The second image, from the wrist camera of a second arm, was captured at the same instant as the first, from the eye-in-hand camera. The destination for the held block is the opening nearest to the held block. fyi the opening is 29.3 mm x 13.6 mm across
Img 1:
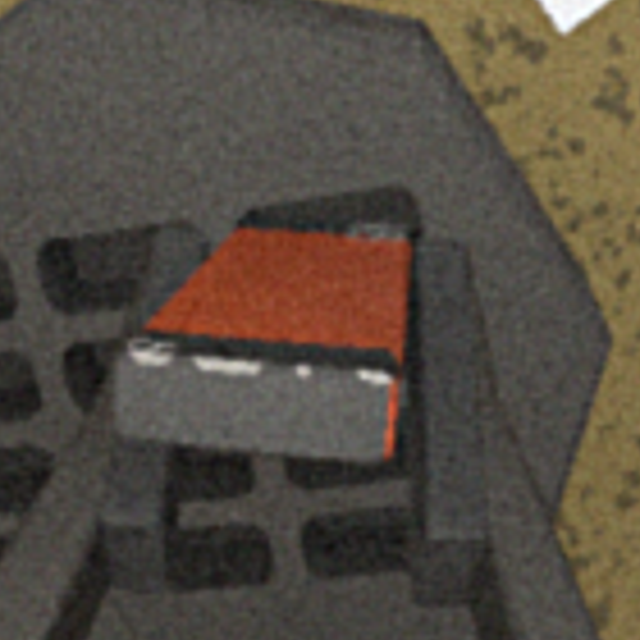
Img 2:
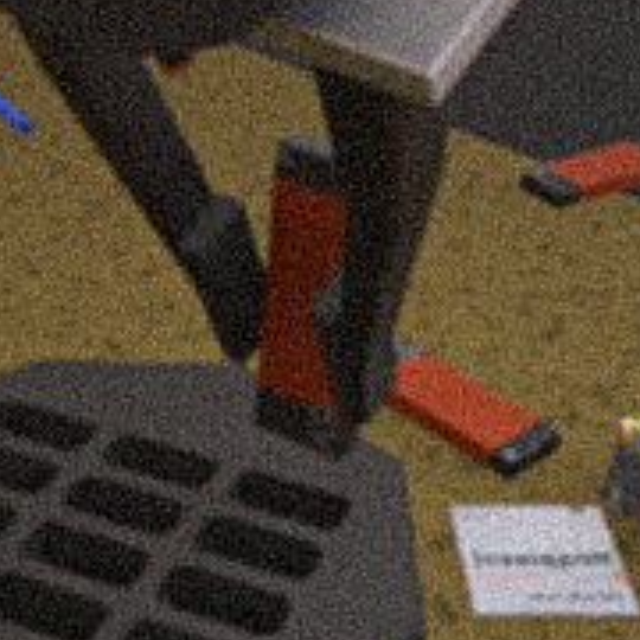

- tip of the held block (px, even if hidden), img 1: (326, 246)
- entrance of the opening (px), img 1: (329, 238)
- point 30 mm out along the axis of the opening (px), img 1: (310, 300)
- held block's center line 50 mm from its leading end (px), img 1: (279, 349)
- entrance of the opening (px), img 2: (288, 499)
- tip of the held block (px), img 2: (303, 436)
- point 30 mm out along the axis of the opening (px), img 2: (294, 395)
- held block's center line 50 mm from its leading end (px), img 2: (324, 234)
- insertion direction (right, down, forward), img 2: [-0.01, 0.78, 0.62]
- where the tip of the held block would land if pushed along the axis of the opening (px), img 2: (300, 492)
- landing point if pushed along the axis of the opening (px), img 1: (335, 216)
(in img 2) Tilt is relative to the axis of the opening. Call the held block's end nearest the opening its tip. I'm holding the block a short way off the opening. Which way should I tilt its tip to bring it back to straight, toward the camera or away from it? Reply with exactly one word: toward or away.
away
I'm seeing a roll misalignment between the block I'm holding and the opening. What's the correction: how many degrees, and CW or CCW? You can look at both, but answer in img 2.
13° CCW
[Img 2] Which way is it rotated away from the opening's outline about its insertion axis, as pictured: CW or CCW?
CW
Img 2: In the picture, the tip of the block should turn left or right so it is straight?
right
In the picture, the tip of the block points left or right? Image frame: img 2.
left
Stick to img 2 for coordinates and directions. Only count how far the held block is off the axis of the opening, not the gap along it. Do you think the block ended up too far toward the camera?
No
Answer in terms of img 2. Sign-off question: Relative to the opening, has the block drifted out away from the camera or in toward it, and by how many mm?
Out away from the camera, 3 mm
